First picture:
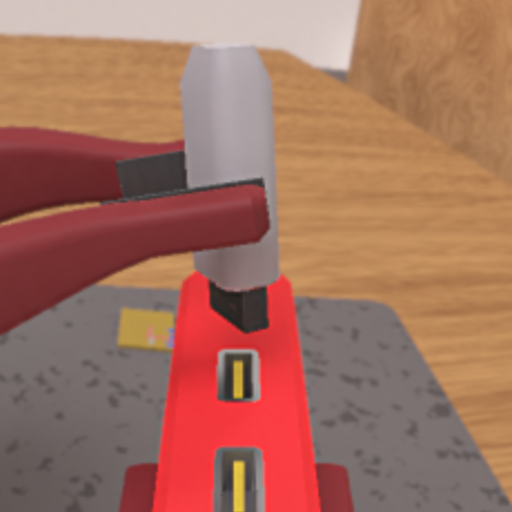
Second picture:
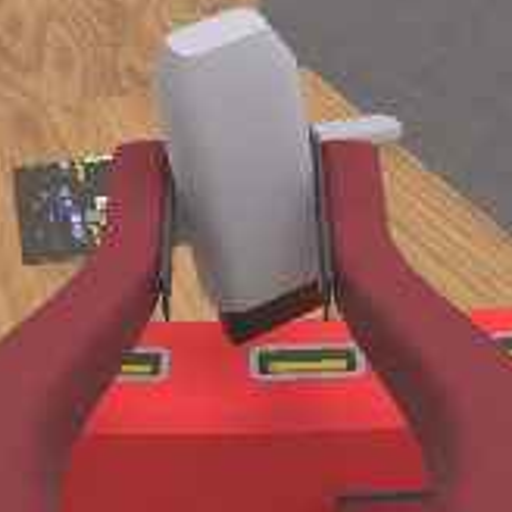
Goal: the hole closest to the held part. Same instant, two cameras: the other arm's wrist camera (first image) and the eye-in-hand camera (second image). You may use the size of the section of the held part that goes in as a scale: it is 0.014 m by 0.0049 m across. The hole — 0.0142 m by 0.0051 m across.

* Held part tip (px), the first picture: (238, 318)
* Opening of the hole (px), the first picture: (238, 374)
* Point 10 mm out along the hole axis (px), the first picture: (238, 325)
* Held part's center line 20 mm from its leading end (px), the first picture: (232, 207)
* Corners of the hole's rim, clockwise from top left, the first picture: (224, 353), (252, 353), (253, 398), (223, 398)
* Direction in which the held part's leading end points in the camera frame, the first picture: [0.06, 0.94, 0.32]
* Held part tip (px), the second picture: (272, 317)
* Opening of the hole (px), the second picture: (307, 361)
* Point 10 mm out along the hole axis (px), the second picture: (307, 309)
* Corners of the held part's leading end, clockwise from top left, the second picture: (220, 328), (307, 288), (324, 306), (235, 348)
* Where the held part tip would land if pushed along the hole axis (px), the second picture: (273, 362)
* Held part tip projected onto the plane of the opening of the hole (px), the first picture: (238, 359)
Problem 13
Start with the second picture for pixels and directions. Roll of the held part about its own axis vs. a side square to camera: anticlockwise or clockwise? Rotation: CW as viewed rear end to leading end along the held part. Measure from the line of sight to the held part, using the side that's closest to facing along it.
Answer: Anticlockwise
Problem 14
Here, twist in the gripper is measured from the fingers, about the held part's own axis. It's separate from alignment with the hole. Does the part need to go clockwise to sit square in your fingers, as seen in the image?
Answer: Yes
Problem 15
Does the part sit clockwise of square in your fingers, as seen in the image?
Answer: No
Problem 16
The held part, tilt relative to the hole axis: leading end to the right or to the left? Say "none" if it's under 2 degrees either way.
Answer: Right
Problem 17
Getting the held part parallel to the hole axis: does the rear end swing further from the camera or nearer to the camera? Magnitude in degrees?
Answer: Further, 3 degrees
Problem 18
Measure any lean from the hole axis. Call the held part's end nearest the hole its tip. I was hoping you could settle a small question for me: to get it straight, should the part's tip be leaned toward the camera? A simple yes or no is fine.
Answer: Yes
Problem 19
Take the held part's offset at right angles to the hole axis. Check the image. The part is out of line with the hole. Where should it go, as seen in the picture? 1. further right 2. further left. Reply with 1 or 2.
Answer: 1
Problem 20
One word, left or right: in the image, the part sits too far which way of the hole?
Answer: left
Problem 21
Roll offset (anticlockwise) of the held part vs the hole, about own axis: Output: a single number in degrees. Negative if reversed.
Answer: 27
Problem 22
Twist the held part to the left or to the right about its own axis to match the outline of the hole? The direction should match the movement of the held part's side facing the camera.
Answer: Left
